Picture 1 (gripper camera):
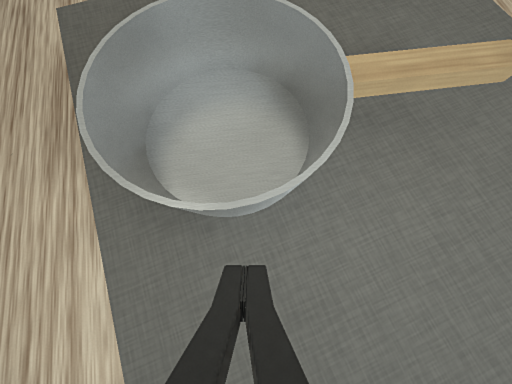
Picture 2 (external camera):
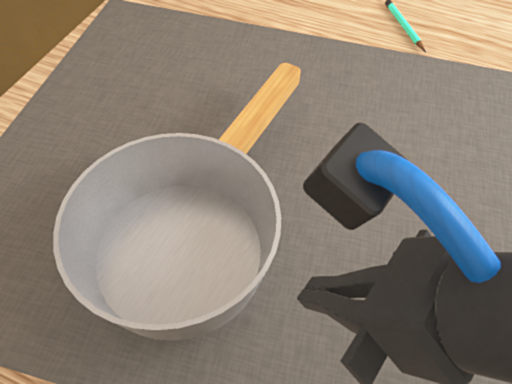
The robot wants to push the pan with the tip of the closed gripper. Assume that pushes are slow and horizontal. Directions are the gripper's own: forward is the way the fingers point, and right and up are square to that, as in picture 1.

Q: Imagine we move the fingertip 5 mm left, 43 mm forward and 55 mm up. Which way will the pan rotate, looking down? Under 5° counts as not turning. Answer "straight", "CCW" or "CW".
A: straight
